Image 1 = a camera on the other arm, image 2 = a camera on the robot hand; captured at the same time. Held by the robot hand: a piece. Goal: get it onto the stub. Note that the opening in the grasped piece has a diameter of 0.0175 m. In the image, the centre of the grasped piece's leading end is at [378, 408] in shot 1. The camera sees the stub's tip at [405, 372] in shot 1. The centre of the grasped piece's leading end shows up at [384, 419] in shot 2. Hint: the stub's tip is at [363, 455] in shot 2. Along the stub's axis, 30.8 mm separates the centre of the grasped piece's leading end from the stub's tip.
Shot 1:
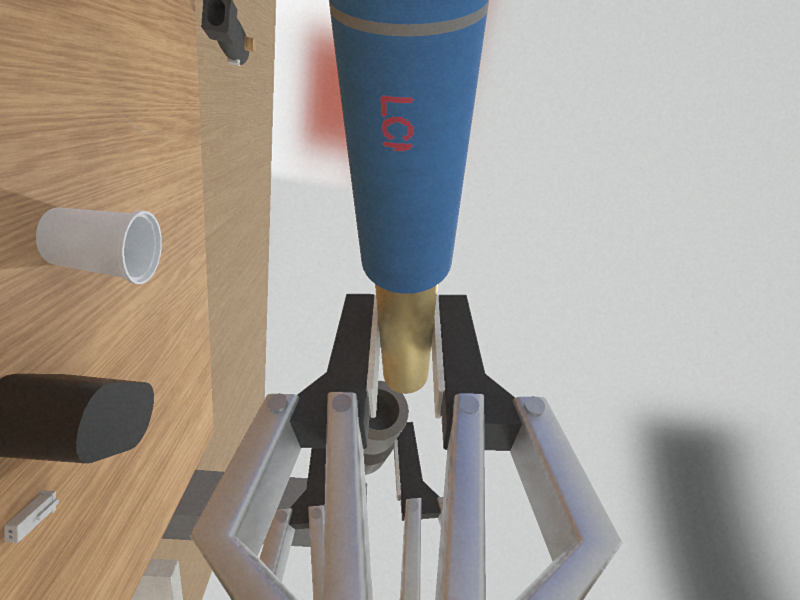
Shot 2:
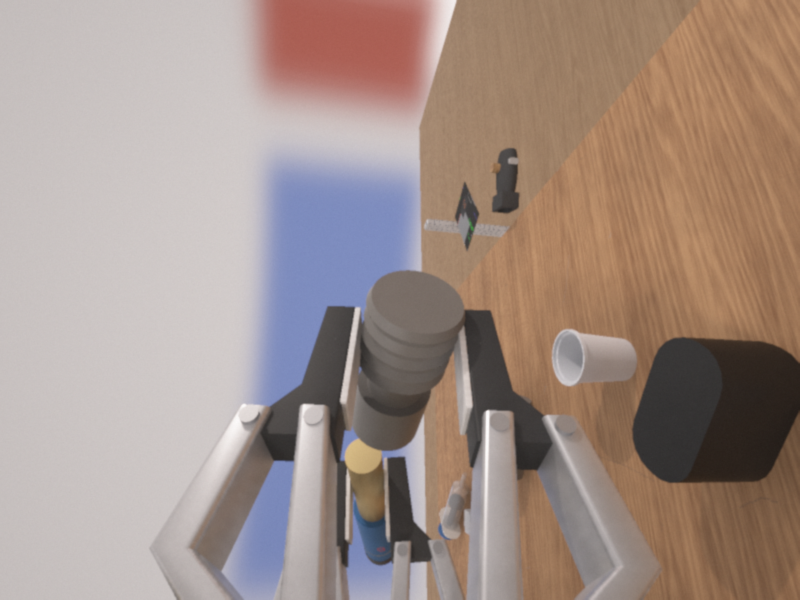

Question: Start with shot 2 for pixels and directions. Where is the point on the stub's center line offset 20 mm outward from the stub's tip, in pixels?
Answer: [358, 432]
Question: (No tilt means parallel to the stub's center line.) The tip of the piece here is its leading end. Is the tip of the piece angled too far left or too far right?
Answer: Too far left
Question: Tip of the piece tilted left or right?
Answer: Left
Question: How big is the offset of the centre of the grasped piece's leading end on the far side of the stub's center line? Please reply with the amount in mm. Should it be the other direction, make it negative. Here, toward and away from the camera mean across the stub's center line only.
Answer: -2.8
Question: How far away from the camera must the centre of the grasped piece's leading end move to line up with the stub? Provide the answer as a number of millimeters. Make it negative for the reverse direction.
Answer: +2.8
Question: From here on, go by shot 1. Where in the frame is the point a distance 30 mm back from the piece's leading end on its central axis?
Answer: [369, 430]
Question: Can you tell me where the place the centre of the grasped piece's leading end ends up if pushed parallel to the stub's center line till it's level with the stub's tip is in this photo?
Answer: [374, 375]
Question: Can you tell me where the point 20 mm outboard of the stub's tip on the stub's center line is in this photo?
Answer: [405, 395]
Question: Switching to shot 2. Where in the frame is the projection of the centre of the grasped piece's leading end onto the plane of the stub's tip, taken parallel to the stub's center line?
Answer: [388, 456]
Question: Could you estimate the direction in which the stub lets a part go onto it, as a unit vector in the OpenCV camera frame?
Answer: [0.03, 0.72, 0.69]
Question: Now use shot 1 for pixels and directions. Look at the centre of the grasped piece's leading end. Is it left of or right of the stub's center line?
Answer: left
